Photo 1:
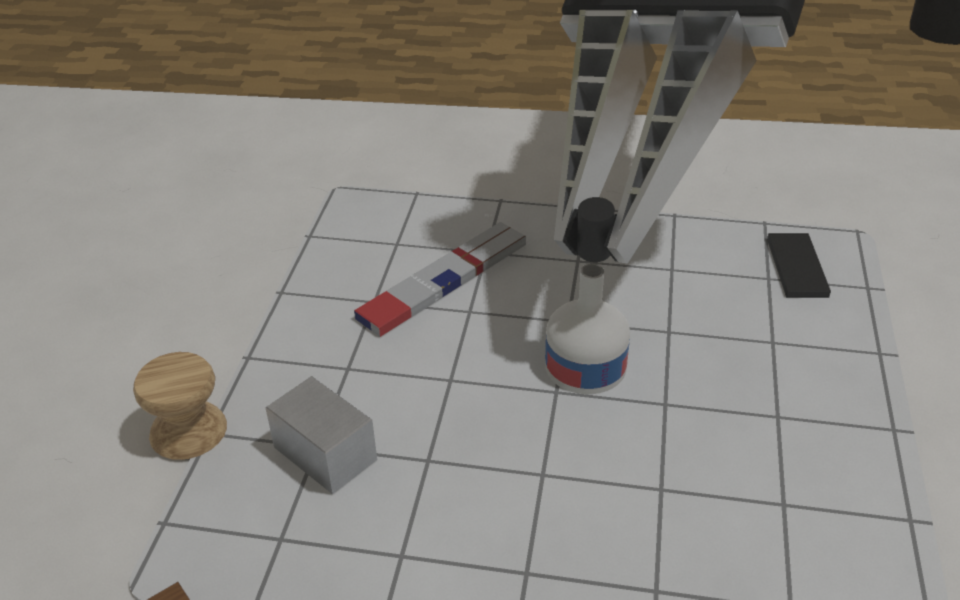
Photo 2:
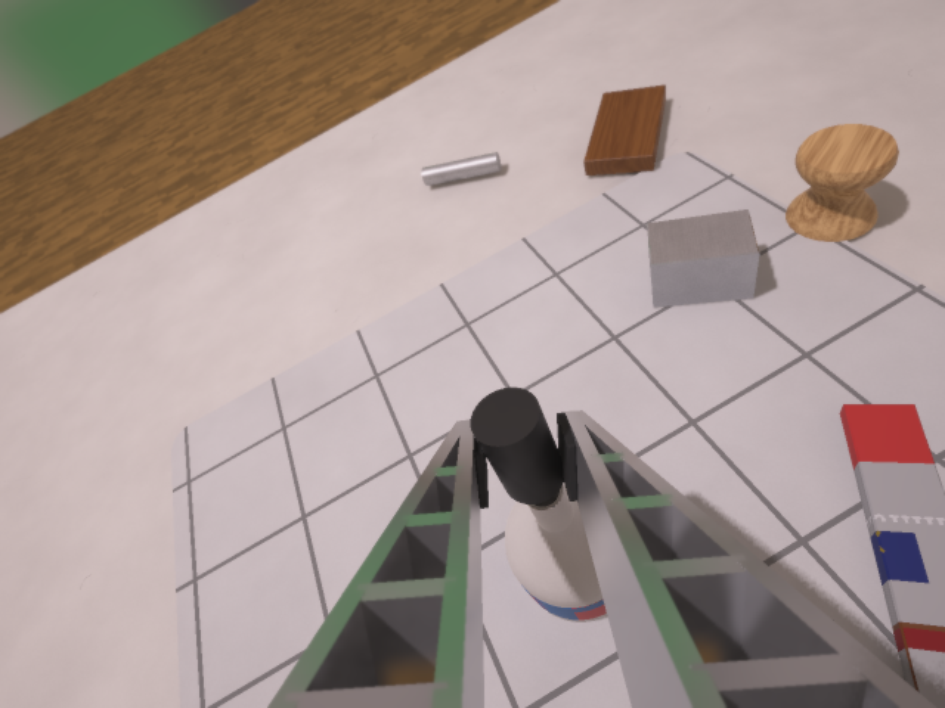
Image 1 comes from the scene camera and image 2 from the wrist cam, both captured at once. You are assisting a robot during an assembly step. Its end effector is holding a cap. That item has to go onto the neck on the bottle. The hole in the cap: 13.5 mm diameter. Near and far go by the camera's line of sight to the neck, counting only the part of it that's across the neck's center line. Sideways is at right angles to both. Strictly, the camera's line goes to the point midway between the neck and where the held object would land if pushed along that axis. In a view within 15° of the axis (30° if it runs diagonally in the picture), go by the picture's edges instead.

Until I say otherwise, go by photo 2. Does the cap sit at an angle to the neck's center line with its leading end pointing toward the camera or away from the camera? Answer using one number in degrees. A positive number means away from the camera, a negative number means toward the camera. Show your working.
Leading end at [534, 475]
20 mm back along its center line: [512, 432]
If it were straight, that would be at [516, 440]
The difference has a component of 9.3 px away from the camera
At about 3.59 px/mm, that's 9.3 / 3.59 = 2.6 mm
Its tail end leans asin(2.6 / 20) = 7° that way, so its leading end points toward the camera
=> -7

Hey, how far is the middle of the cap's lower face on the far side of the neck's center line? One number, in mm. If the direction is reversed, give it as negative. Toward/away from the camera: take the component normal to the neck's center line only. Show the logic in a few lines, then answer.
Photo 2: leading end at [534, 475], neck at [542, 490]
Photo 1: leading end at [594, 250], neck at [592, 270]
Let g be the gap along the axis, d the offset away from photo 2's camera, and s the offset to the right in photo 2
s ≈ -0.3 mm
In photo 2 it looks 4.4 mm out along the axis: 0.43 g + 0.9 d = 4.4
In photo 1 it looks 10.0 mm out along the axis: 0.78 g - 0.62 d + 0.07 s = 10.0
Solving: g = 12.1 mm, d = -0.9 mm
=> -0.9

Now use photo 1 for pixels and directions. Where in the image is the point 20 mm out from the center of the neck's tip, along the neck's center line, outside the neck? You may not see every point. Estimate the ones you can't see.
[594, 238]

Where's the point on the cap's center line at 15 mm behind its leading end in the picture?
[595, 227]

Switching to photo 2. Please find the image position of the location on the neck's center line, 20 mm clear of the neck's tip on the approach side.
[527, 459]

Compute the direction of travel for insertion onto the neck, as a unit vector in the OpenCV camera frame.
[0.29, 0.60, 0.75]

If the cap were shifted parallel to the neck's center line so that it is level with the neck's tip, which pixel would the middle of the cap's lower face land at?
[543, 493]

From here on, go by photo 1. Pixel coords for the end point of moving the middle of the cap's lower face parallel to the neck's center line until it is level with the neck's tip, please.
[593, 269]
